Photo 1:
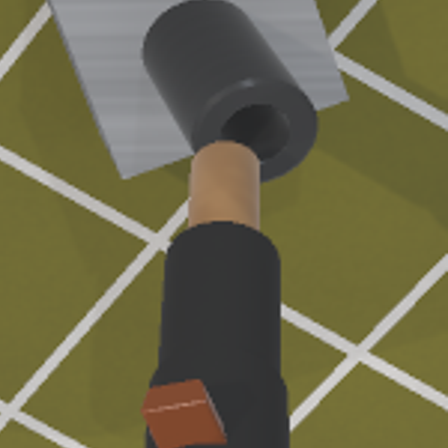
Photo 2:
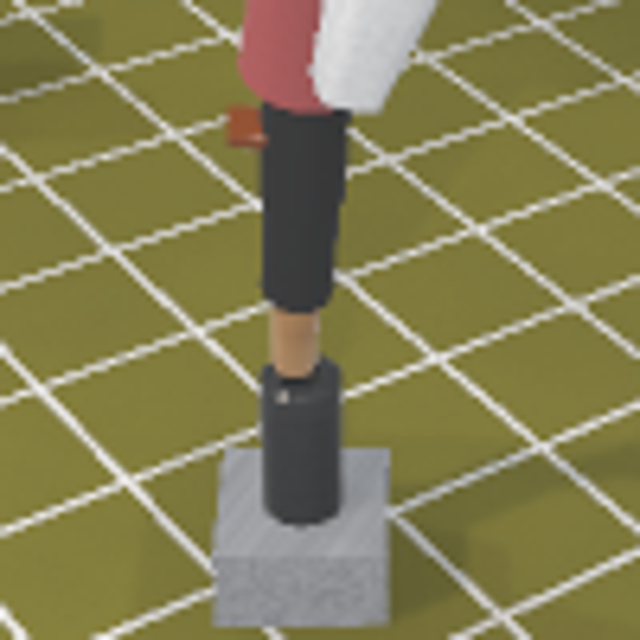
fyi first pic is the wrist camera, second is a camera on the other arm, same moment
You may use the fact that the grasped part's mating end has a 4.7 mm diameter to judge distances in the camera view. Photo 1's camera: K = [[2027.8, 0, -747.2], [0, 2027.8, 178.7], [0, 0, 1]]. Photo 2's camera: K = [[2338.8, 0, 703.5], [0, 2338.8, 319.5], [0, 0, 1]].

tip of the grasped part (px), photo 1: (225, 166)
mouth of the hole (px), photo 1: (255, 134)
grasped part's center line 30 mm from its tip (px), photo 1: (216, 429)
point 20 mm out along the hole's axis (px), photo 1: (336, 257)
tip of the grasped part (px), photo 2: (294, 360)
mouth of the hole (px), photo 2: (300, 374)
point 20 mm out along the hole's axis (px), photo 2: (297, 216)
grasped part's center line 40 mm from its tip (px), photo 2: (306, 92)
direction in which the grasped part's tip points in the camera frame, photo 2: [-0.16, 0.63, 0.76]
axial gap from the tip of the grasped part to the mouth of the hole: 4.1 mm
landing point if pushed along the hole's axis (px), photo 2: (294, 391)
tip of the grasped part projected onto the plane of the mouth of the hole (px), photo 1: (211, 143)

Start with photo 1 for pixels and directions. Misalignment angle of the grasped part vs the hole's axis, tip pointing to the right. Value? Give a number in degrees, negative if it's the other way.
12.5

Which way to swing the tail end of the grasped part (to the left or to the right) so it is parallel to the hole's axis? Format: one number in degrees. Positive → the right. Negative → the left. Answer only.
12.5

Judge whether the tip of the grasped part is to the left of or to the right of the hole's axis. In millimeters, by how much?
left, 3.0 mm

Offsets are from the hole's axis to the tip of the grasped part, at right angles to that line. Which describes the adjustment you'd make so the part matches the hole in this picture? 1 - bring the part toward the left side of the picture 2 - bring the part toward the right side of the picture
2

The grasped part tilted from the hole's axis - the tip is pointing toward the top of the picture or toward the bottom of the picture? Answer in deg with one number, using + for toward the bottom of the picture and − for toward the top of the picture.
-10.4

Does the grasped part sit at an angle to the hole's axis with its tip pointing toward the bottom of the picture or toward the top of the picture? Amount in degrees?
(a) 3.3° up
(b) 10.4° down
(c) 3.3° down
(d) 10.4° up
d

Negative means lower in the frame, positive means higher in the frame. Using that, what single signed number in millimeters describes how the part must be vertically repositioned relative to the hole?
+1.0 mm

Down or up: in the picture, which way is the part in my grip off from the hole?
down

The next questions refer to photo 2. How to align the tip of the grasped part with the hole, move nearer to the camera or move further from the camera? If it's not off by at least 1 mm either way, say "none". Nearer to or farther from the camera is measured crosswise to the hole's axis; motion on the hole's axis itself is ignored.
further
